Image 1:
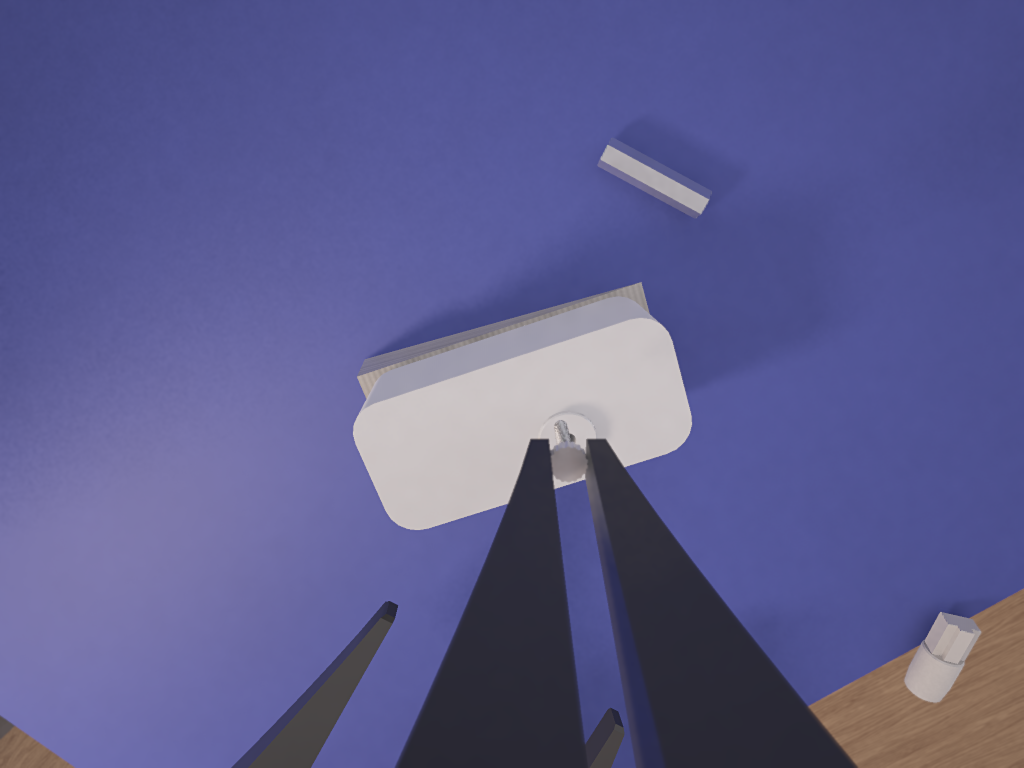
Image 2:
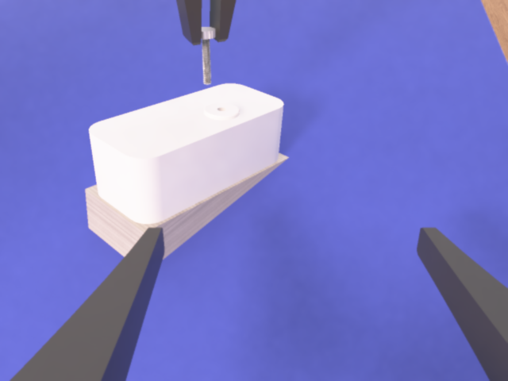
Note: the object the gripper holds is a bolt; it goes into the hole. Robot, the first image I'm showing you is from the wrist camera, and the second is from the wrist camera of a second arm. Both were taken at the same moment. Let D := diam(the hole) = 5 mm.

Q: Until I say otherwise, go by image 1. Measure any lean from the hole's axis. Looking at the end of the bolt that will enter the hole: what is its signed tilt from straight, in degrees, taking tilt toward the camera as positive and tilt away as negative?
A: -2°
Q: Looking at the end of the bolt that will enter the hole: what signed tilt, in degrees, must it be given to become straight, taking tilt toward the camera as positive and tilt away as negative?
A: 2°
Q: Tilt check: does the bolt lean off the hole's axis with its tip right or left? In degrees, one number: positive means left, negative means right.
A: -2
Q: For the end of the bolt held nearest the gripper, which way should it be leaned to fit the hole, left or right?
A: right
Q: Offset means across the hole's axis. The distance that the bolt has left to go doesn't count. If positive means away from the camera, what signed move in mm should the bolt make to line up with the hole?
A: +10.1 mm
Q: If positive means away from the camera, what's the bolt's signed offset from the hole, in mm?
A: -10.1 mm
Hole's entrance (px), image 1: (568, 440)
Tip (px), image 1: (560, 426)
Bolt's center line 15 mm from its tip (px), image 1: (564, 446)
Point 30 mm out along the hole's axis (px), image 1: (581, 487)
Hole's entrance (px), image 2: (221, 109)
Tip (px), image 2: (207, 83)
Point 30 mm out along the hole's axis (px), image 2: (223, 49)
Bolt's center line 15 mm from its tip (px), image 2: (206, 53)
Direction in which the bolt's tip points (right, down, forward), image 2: [-0.02, 0.84, 0.54]
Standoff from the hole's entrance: 1.10 cm
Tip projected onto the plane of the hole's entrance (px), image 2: (207, 103)
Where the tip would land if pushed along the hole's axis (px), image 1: (556, 412)
